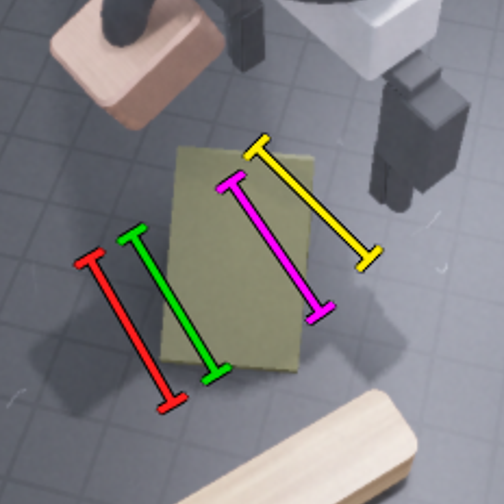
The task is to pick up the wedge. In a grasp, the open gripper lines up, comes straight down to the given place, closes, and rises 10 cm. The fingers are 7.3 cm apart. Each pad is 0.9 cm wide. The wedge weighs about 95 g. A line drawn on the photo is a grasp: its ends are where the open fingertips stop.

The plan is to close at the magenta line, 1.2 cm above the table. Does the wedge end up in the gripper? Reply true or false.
false
